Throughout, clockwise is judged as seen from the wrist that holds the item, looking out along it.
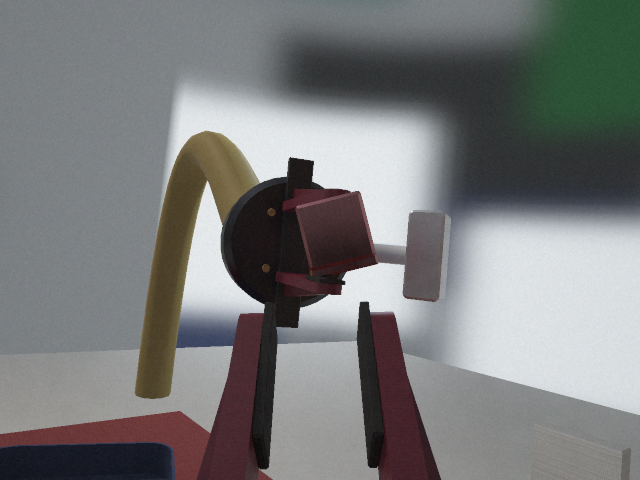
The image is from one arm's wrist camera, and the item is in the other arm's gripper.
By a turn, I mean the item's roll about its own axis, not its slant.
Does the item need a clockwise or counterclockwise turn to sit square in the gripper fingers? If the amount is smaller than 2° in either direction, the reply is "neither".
counterclockwise
